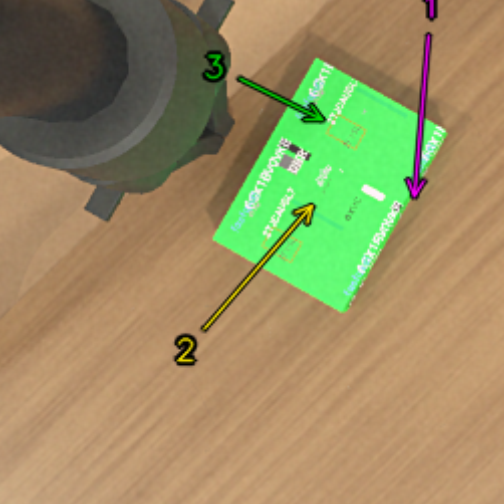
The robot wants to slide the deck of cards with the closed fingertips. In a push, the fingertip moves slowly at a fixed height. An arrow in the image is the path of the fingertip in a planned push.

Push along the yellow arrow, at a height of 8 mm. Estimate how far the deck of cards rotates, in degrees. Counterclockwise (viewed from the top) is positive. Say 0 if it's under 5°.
0
